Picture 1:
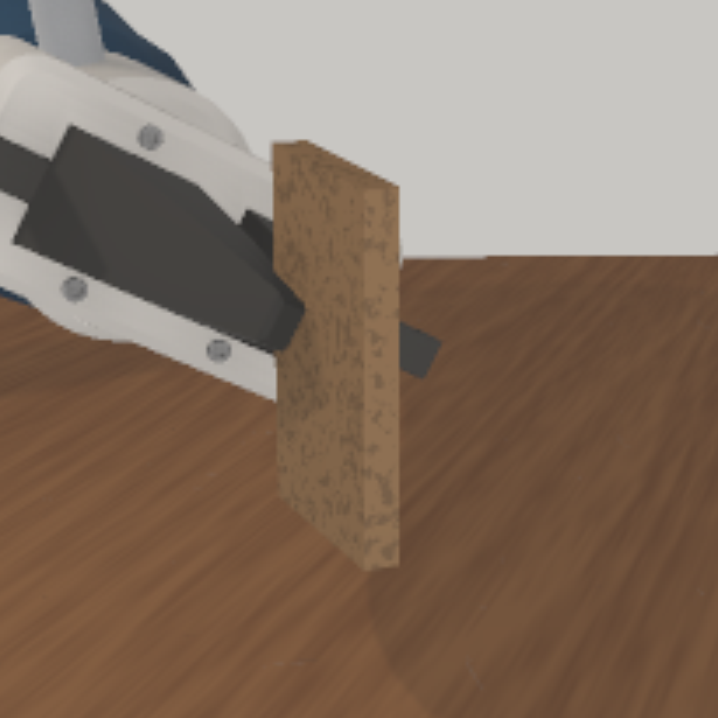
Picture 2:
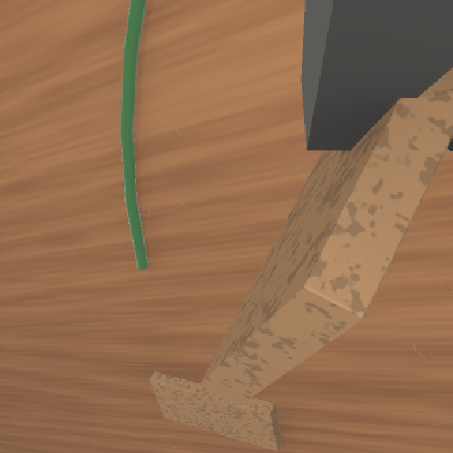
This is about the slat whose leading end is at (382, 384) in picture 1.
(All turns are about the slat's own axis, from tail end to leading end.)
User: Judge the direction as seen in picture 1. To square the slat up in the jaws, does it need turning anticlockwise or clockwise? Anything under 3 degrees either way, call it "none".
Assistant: Clockwise
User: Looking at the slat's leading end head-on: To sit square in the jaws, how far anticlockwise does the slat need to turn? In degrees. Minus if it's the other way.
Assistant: -29
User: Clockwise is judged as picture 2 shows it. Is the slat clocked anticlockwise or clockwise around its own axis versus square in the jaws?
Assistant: Clockwise
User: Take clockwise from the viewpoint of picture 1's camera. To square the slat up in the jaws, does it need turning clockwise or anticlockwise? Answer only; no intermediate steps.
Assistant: Clockwise
